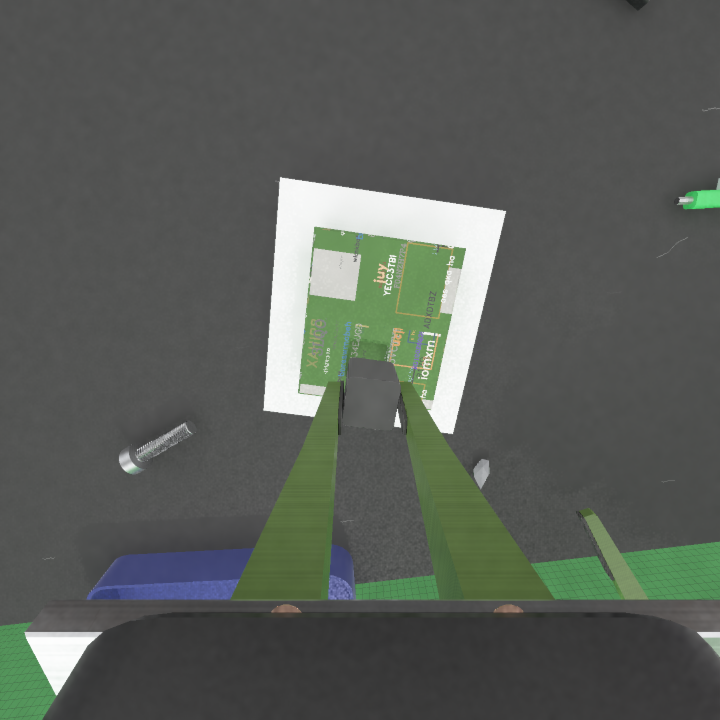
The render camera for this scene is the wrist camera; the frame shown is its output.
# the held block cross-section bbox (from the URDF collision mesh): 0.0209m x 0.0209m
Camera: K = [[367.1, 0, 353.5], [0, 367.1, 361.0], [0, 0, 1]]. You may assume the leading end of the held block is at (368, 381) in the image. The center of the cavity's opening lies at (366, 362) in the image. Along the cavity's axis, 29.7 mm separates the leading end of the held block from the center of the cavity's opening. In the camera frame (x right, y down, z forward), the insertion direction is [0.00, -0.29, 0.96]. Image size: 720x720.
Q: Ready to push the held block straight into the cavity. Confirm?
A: Yes. It's lined up and straight, so guide it straight in.
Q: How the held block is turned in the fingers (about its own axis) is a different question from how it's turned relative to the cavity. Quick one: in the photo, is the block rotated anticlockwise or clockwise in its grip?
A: It's rotated clockwise in its grip.
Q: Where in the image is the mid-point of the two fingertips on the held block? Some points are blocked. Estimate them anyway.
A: (369, 387)
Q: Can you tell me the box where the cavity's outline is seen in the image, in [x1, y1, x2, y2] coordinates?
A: [344, 340, 389, 383]
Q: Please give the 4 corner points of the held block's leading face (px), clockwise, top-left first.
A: (349, 356), (395, 362), (387, 404), (343, 399)
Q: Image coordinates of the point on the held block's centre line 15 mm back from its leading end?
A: (369, 393)
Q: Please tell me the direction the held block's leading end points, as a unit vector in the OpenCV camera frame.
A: [0.00, -0.29, 0.96]
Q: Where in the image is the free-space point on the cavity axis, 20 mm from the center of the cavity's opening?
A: (367, 374)
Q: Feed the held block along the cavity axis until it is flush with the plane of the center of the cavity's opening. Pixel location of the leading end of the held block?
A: (366, 362)
